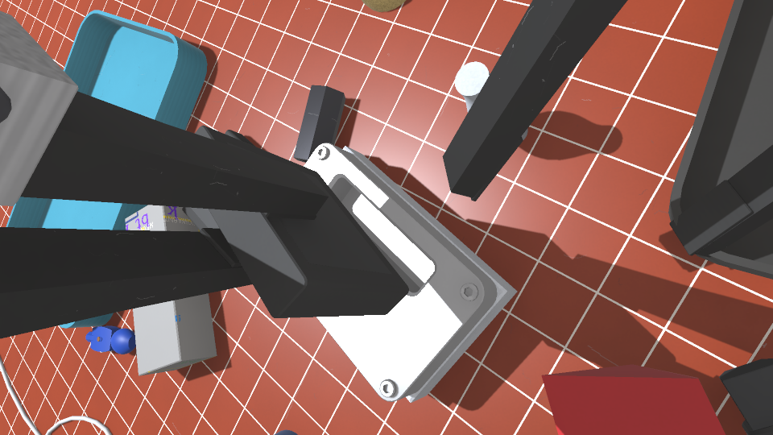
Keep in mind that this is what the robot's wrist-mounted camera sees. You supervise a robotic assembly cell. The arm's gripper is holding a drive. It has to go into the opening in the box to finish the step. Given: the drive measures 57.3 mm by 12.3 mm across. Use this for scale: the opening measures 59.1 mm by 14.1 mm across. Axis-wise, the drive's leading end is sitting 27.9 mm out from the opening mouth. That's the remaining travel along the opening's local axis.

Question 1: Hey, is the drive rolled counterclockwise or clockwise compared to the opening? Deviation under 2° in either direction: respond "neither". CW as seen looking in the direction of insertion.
Clockwise
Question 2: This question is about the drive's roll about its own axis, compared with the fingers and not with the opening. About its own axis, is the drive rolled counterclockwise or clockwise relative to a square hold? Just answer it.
Clockwise
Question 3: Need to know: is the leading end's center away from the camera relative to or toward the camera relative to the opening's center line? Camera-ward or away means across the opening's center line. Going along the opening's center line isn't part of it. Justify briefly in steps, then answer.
Leading end at (347, 237), opening at (373, 230)
Gap along the axis ≈ 27.9 mm
Pushed straight in, it lands at (388, 245)
Its miss has a component of 17.8 px toward the camera
Scale that way ≈ 2.21 px/mm
Offset = 17.8 / 2.21 = 8.1 mm
Answer: Toward
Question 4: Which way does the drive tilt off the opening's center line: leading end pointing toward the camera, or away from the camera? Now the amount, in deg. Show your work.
If it were straight, the drive would be seen about 35° from end-on
It's seen about 35° from end-on
Its back end leans 35 - 35 = 0°
Answer: 0°
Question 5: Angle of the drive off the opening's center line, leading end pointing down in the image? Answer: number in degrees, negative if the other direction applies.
1
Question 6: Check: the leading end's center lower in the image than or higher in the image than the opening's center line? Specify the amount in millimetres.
4.3 mm lower
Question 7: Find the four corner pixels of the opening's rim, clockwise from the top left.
(339, 174), (436, 266), (412, 296), (320, 200)
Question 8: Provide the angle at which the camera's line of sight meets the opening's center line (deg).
32
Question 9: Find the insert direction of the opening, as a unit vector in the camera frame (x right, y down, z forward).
[0.49, 0.14, 0.86]
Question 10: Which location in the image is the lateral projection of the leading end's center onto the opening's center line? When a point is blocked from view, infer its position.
(331, 221)
